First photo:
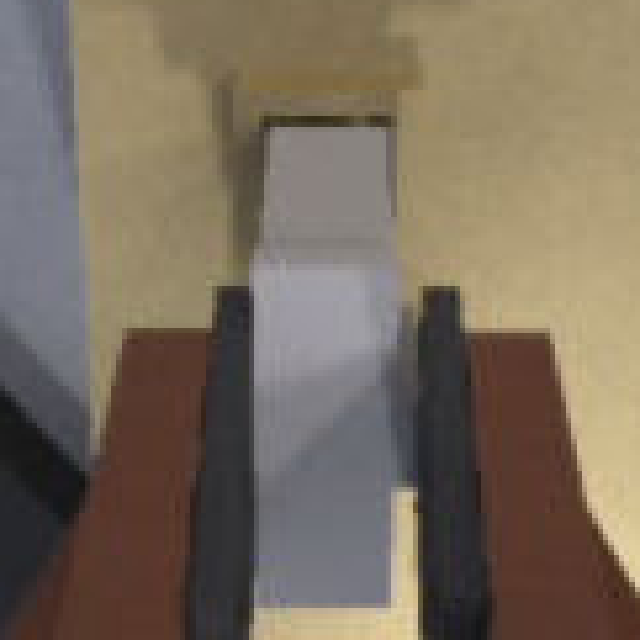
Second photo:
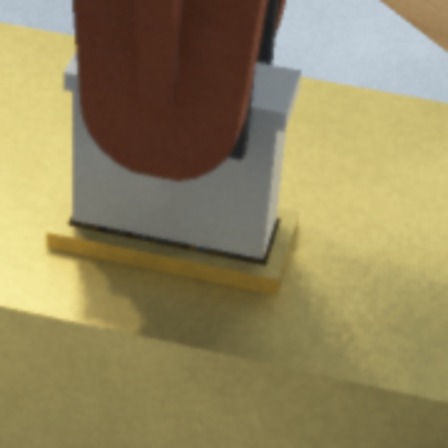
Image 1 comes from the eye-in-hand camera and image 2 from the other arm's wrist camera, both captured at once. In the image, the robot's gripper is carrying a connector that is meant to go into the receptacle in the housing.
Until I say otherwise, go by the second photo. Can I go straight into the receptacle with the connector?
Yes. It's lined up and straight, so guide it straight in.
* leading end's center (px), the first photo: (327,274)
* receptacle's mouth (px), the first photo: (327,273)
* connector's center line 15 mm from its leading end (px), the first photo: (325,417)
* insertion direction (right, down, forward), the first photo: [0.02, -0.42, 0.91]
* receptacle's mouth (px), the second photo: (174,221)
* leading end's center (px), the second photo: (174,220)
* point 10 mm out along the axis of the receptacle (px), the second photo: (179,140)
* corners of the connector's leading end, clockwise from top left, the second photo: (91,182), (276,219), (262,261), (71,222)
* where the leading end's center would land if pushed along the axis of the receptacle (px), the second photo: (174,221)
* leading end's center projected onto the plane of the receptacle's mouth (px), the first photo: (327,273)
